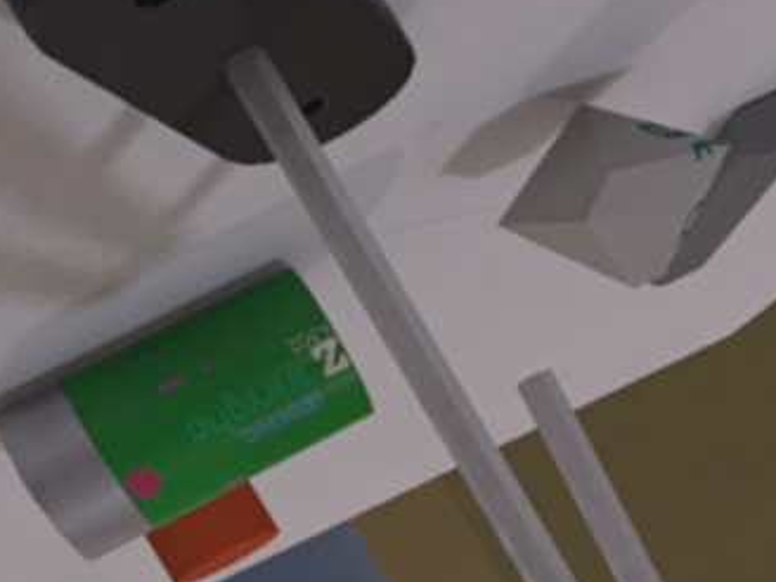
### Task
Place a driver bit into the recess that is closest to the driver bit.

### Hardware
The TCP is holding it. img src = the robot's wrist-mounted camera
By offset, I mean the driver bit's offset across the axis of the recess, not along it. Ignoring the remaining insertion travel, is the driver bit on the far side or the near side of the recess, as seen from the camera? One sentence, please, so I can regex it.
It is on the near side.
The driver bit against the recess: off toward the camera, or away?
toward the camera
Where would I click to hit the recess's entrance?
(308, 111)
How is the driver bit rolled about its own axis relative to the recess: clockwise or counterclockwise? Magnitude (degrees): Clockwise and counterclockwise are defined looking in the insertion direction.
Hard to tell from this view: probably between 23° clockwise and 5° counterclockwise. A closer look or another angle would help.
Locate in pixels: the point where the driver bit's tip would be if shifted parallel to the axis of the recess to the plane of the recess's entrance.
(360, 78)
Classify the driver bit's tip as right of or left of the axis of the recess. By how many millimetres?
7 mm right
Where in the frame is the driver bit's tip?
(533, 376)
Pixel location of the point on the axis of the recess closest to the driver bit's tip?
(482, 407)
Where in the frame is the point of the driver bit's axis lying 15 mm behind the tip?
(593, 493)
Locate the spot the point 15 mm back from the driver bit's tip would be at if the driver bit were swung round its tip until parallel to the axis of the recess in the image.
(599, 490)
